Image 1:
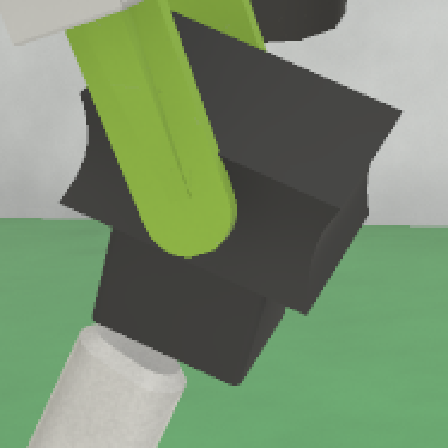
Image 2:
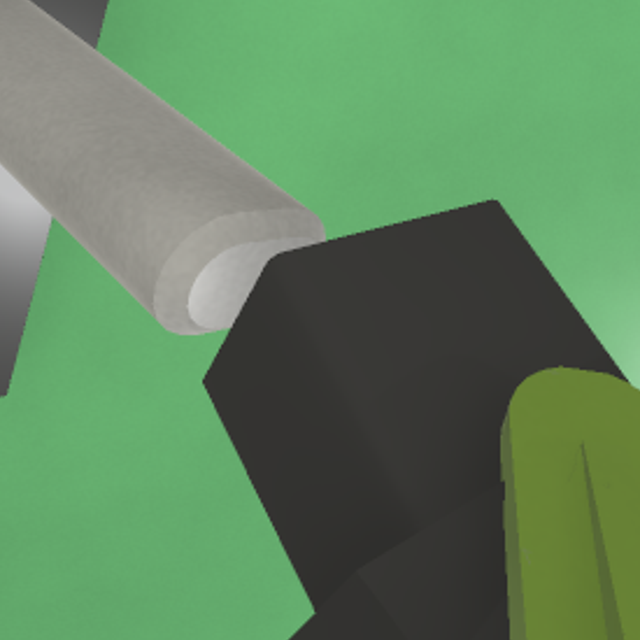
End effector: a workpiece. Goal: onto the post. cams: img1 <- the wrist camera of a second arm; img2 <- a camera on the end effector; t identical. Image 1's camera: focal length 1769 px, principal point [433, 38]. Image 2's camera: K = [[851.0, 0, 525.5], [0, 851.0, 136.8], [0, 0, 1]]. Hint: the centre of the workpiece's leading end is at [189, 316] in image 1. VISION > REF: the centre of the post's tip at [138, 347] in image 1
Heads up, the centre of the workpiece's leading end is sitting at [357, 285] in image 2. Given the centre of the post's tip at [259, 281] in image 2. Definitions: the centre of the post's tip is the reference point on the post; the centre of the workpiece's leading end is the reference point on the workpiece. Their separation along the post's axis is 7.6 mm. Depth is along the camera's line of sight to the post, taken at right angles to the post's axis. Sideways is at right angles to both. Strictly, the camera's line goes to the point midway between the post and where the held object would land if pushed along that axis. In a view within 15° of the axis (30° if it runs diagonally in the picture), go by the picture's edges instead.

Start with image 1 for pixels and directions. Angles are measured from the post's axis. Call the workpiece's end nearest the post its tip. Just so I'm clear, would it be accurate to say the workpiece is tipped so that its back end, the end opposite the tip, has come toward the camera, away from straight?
Yes
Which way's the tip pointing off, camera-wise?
Away from the camera.
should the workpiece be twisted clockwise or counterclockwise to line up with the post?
clockwise
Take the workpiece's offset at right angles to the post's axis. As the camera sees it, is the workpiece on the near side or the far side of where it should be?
the far side
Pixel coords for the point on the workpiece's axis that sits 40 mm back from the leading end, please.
[242, 120]
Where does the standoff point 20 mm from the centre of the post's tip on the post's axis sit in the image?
[190, 238]
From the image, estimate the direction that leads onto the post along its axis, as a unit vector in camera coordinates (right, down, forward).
[-0.43, 0.87, 0.23]
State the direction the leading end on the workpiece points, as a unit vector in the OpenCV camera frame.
[-0.26, 0.79, 0.56]
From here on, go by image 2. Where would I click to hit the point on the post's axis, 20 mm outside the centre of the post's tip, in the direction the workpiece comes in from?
[407, 407]
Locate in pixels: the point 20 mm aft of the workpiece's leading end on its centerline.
[475, 480]
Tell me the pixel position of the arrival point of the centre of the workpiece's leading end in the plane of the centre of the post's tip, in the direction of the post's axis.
[305, 245]
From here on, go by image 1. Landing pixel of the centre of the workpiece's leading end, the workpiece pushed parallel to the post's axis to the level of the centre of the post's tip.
[170, 356]
